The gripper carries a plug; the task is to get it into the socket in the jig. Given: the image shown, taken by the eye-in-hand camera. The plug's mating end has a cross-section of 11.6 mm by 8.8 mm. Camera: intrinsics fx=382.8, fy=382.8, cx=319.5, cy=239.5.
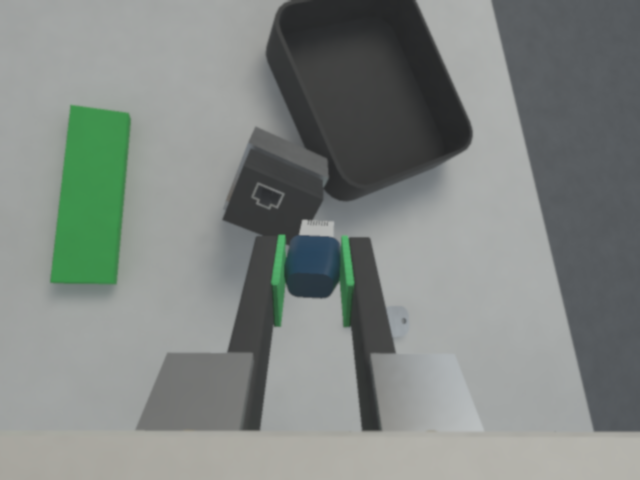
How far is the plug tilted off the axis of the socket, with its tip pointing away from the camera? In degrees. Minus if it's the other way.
+1
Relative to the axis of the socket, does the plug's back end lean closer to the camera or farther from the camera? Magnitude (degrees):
1° closer
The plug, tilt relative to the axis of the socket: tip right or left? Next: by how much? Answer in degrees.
4° right
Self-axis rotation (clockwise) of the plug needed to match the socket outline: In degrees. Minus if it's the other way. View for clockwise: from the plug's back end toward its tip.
+24
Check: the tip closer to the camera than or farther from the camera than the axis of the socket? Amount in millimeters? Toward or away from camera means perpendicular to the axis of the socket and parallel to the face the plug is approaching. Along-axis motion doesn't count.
11.4 mm closer
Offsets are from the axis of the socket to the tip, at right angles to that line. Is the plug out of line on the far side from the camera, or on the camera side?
On the camera side, 11.4 mm.
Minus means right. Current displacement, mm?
-22.6 mm
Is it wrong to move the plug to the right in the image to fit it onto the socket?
Yes
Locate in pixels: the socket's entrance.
[267, 195]
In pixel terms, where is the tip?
[318, 228]
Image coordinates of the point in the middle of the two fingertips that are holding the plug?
[313, 255]
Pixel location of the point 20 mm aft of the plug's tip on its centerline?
[314, 257]
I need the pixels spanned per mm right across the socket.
2.1
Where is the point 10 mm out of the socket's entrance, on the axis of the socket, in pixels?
[265, 205]
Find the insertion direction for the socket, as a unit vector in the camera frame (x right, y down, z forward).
[-0.01, -0.54, 0.84]
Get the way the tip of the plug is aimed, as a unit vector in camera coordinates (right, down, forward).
[0.06, -0.51, 0.86]
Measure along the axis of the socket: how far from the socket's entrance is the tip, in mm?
44.0 mm
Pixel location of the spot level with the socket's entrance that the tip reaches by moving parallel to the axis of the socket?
[317, 180]
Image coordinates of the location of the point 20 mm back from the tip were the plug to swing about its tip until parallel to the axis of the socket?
[318, 259]
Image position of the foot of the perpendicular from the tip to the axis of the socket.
[255, 246]
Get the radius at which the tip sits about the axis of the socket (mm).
25.3
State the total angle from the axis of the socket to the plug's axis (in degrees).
5
